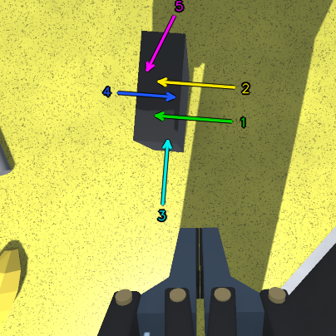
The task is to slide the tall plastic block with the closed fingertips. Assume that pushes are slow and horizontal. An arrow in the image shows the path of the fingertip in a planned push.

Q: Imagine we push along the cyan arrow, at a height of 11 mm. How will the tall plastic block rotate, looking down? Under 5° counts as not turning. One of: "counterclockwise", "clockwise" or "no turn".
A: no turn
